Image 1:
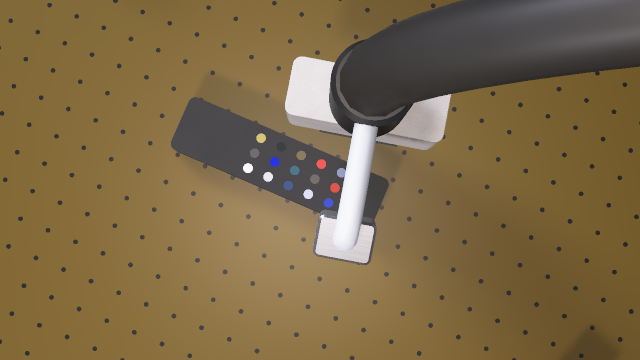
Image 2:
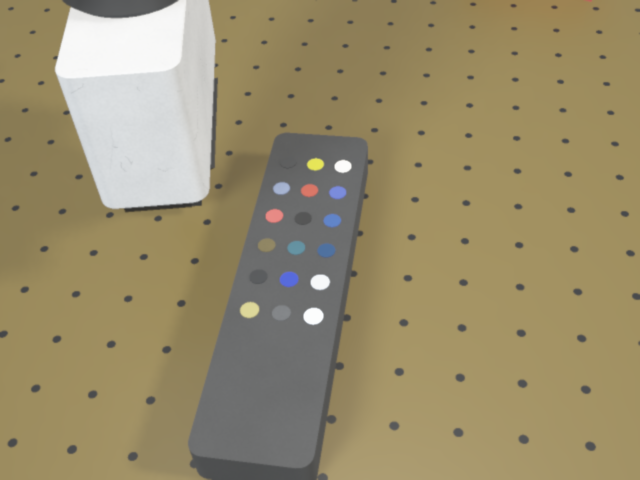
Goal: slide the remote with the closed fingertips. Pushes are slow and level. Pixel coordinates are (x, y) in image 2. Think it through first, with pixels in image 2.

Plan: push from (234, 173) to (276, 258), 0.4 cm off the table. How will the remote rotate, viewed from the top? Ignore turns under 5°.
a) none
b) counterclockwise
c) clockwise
Center of mass: (292, 285)
The line of the push goes through the center of mass.
The fingertip meets that side 59° from head-on, so it slides along it, and the force ends up left of the center of mass.
That turns it clockwise.
Answer: c
